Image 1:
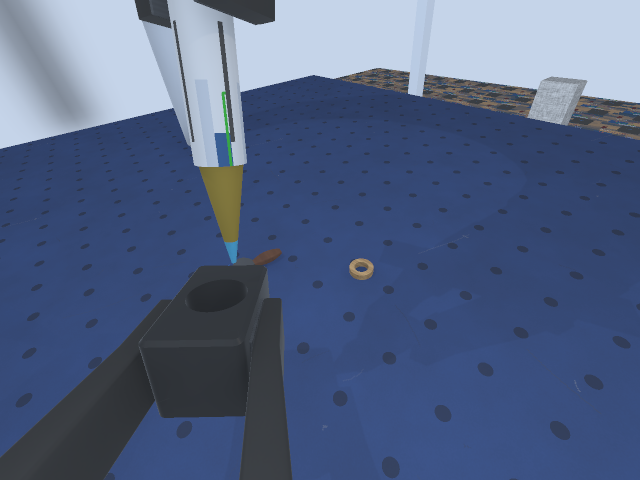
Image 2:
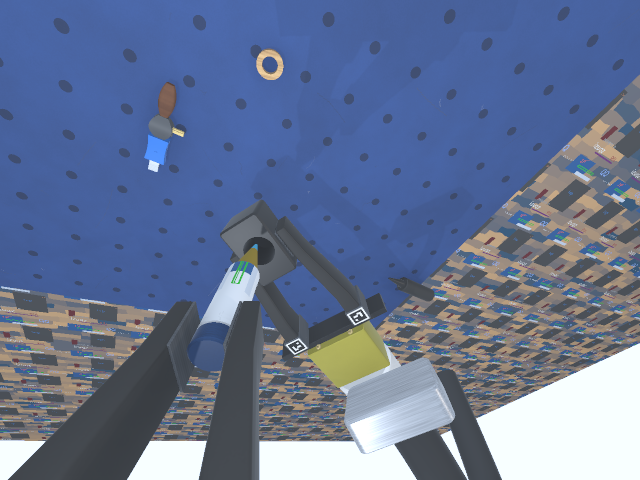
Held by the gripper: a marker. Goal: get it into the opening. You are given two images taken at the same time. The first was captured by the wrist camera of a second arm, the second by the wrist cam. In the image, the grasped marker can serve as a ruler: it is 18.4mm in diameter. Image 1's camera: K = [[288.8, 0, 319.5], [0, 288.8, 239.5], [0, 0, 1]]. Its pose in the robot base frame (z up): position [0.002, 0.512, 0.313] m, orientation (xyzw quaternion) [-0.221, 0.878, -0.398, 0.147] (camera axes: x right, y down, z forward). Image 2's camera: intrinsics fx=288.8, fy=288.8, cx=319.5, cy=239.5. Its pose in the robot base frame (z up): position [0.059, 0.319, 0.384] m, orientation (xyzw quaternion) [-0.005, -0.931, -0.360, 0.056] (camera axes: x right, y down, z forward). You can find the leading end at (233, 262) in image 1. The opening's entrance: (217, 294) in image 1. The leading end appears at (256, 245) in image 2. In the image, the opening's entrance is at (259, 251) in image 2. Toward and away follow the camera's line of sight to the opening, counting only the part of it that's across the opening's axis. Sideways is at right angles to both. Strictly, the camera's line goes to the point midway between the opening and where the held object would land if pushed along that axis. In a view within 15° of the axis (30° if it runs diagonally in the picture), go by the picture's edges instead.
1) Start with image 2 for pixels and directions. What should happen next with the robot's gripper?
Move the marker 3.7 mm right and 9.4 mm to the far side. Then guide it straight in.
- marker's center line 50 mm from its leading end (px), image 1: (217, 134)
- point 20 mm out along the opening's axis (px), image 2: (254, 264)
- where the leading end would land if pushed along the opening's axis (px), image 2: (258, 239)
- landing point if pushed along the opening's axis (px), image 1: (236, 283)
